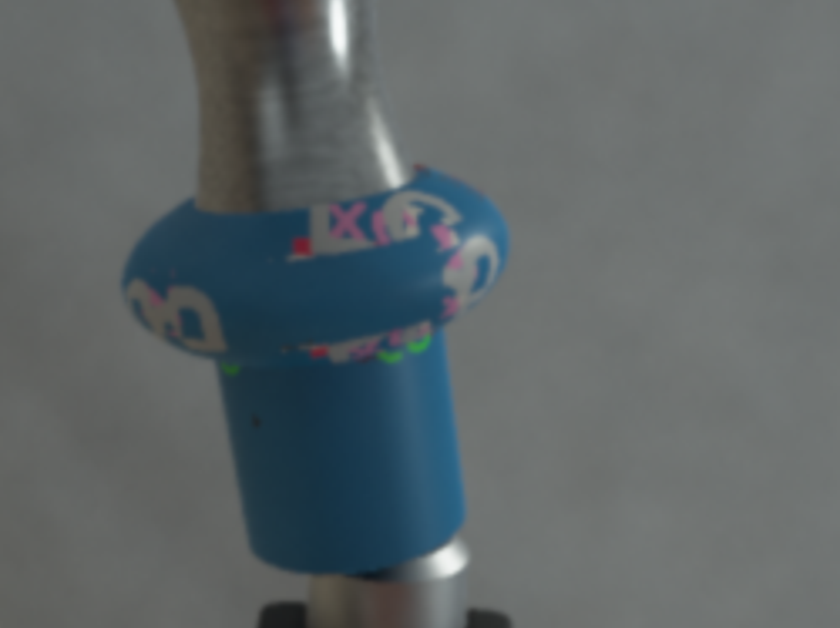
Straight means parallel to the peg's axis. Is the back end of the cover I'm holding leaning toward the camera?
Yes.
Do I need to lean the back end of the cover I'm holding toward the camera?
No.
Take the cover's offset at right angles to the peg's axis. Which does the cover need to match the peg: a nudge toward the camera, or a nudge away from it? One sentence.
It needs a nudge away from the camera.
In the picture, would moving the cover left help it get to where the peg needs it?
No
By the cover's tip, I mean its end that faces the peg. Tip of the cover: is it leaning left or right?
Right.
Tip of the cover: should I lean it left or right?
Left.
